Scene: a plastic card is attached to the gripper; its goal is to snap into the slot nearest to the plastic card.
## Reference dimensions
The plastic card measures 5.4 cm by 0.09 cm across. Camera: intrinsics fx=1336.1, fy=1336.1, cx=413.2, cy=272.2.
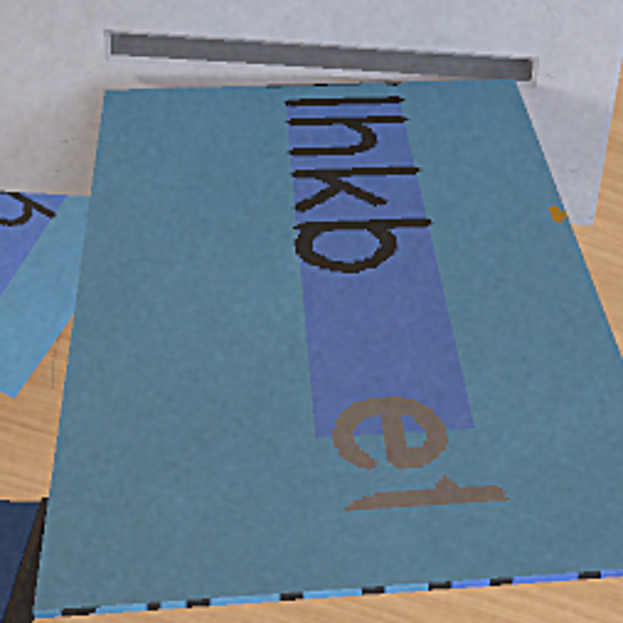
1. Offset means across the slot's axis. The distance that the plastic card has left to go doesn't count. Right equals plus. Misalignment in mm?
-1 mm

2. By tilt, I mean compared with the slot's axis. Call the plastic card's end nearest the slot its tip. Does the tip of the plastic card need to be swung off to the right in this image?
Yes.

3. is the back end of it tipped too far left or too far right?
right

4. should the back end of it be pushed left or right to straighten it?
left

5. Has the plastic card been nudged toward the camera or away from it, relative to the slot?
Away from it

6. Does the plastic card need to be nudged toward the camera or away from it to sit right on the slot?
Toward it

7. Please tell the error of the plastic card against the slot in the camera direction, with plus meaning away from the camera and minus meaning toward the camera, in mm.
+3 mm

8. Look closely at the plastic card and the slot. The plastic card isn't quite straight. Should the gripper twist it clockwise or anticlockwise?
clockwise

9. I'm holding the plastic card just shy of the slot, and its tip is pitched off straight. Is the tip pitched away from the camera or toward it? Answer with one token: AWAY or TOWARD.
TOWARD

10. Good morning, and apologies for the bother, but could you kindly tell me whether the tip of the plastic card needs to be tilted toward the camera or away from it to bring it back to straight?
Away

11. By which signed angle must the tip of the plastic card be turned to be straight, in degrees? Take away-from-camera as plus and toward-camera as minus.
+2°
